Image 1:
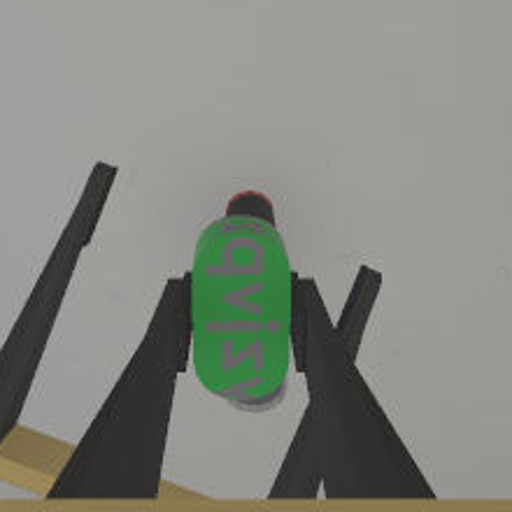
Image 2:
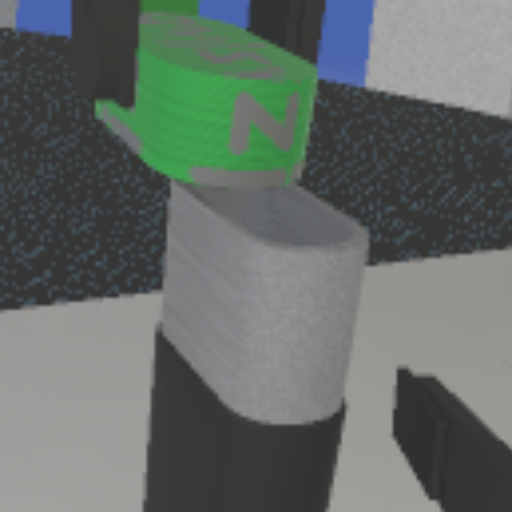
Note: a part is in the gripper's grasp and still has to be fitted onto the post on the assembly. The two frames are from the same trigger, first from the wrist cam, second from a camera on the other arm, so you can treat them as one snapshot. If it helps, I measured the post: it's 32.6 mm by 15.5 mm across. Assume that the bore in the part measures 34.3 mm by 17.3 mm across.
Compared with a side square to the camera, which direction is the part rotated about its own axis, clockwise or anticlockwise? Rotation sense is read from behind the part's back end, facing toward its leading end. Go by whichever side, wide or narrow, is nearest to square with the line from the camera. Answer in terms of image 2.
Anticlockwise
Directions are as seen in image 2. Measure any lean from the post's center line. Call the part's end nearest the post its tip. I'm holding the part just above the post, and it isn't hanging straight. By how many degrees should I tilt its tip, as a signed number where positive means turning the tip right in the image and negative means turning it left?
3°
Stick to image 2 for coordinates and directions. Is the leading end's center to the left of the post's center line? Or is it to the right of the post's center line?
Left
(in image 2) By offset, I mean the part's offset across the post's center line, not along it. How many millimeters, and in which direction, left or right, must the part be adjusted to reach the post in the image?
10 mm, right
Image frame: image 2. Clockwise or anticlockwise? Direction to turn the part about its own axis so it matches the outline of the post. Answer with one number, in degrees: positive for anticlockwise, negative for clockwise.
0
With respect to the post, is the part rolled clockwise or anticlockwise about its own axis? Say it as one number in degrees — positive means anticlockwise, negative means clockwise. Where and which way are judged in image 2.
0
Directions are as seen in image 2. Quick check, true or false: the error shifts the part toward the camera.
False
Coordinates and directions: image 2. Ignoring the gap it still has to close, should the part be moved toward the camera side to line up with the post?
Yes
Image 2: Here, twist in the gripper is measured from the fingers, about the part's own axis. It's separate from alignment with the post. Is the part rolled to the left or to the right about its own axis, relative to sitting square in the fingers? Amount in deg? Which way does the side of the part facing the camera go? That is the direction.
0°
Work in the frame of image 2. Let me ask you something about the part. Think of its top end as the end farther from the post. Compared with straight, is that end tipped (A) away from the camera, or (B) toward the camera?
B
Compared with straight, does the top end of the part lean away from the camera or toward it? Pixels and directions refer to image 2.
toward
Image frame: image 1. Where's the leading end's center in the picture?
(240, 294)
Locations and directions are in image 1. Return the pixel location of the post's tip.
(254, 349)
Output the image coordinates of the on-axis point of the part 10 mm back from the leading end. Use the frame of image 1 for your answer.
(241, 313)
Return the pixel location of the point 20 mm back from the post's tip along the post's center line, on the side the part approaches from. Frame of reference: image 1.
(256, 391)
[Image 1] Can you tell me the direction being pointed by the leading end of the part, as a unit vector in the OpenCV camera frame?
[-0.02, -0.30, 0.95]
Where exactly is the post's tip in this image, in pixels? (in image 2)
(264, 202)
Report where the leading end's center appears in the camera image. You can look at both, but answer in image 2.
(192, 138)
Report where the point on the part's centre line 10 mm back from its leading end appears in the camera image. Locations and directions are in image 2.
(201, 65)
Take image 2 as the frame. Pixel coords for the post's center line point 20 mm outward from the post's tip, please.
(281, 38)
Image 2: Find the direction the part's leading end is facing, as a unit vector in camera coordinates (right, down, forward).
[-0.10, 0.89, 0.44]
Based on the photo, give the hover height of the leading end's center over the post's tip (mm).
4
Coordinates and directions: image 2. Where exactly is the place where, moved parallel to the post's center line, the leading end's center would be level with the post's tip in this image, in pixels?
(190, 167)
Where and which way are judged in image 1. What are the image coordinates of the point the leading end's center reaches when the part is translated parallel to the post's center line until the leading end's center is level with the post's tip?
(240, 288)
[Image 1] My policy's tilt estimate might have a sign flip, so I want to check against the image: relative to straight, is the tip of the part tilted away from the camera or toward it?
The tip is tilted toward the camera.
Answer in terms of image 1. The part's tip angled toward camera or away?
toward
